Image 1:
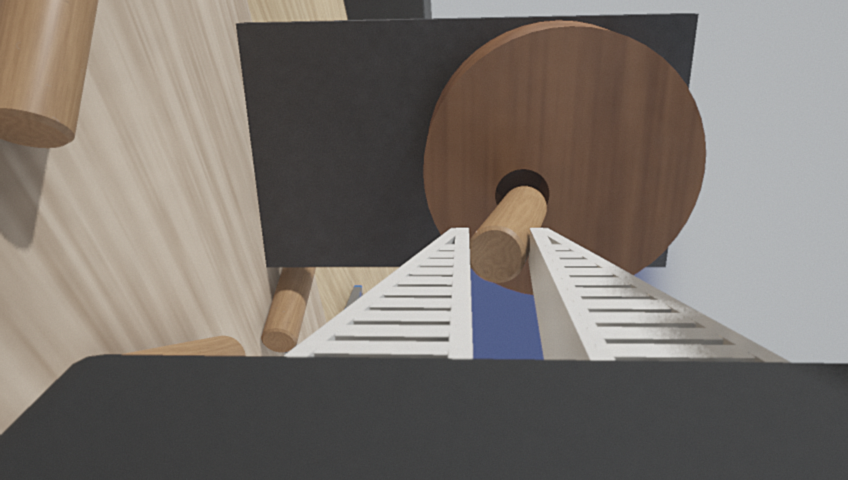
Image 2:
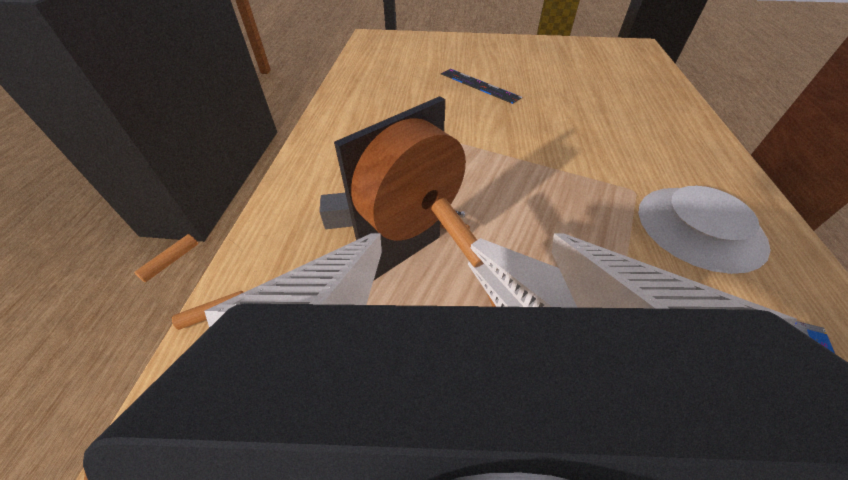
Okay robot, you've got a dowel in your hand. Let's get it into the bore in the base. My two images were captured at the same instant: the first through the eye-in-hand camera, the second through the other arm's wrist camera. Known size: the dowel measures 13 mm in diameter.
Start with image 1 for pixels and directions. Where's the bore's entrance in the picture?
(522,195)

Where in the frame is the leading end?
(524,207)

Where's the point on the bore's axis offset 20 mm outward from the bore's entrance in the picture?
(528,217)

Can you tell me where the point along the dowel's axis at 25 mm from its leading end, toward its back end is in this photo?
(513,226)

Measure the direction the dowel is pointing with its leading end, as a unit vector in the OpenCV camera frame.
[0.26, -0.24, 0.93]

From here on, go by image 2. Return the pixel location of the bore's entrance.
(430,199)

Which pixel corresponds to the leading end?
(438,203)

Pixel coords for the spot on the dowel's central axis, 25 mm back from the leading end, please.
(457,229)

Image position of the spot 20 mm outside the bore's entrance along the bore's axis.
(448,214)

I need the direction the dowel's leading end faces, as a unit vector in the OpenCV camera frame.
[-0.52, -0.76, 0.38]

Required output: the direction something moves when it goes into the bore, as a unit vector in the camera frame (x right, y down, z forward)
[-0.65, -0.57, 0.50]

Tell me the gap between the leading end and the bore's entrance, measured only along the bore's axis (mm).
7.2

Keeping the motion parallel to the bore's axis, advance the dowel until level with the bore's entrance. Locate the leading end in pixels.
(431,198)

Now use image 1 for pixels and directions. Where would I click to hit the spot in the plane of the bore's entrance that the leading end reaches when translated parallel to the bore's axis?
(522,199)

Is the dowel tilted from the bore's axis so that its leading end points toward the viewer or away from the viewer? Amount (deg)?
11.2° away

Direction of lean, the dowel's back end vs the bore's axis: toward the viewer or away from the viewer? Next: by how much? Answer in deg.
11.2° toward

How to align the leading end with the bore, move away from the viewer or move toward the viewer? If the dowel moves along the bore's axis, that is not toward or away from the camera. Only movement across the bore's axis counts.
toward

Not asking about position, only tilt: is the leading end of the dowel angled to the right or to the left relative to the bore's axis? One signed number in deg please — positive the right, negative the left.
9.4

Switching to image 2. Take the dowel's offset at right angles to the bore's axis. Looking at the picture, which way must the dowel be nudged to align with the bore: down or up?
Down

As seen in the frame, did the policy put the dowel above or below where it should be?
Above
